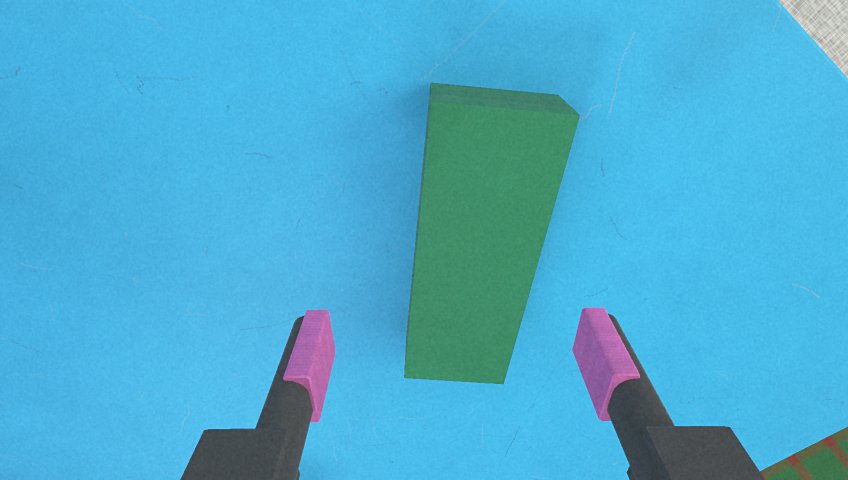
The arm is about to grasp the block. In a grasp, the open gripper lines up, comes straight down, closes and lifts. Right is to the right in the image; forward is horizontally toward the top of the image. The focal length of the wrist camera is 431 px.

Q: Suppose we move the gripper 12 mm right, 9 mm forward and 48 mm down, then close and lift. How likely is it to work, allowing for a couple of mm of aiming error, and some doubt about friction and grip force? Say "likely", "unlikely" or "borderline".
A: borderline

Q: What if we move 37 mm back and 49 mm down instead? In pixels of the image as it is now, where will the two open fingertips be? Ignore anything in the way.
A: (357, 317) and (534, 315)

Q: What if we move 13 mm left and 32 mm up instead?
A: (271, 405) and (565, 403)

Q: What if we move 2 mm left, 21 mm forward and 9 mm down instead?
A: (325, 272) and (574, 270)

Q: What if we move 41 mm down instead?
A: (348, 267) and (549, 266)
